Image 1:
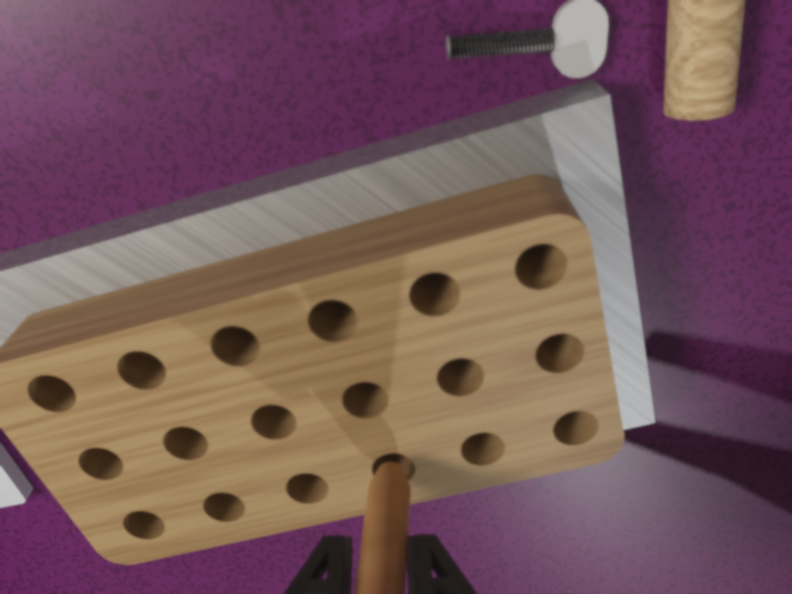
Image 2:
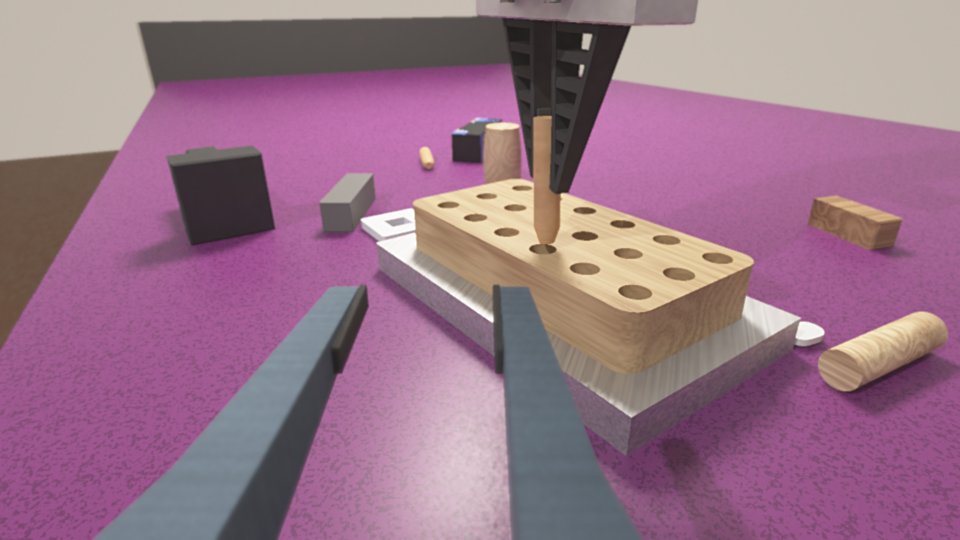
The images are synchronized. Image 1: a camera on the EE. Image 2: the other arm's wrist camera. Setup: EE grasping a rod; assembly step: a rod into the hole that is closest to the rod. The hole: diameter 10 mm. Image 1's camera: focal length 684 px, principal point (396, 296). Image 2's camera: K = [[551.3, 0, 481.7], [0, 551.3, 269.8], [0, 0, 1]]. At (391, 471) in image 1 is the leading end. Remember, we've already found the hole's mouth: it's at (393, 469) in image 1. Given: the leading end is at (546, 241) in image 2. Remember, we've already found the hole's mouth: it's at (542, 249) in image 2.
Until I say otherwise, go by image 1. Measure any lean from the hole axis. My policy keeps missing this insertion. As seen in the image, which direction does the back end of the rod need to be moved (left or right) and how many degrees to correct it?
Right, 4 degrees

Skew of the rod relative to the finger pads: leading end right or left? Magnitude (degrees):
5 degrees right

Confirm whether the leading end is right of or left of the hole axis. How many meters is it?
0.000 m

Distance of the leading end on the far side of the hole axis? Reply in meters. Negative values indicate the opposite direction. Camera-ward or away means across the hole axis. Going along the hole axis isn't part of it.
-0.002

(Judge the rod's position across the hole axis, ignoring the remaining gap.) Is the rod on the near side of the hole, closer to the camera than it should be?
Yes
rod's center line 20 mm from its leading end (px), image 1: (384, 543)
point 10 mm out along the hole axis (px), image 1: (393, 502)
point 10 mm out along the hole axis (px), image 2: (543, 222)
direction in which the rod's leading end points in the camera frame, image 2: [0.04, 0.93, 0.36]
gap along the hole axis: 0.002 m
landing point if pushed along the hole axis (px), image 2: (546, 247)
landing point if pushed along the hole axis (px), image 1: (391, 463)

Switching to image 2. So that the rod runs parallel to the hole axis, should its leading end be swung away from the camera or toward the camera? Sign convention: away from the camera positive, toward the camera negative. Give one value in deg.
+4

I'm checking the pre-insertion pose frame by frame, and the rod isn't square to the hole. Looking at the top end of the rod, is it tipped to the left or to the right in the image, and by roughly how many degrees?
To the left, about 2°

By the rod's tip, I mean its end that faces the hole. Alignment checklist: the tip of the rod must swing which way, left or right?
left

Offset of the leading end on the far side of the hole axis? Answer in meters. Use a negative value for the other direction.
+0.001
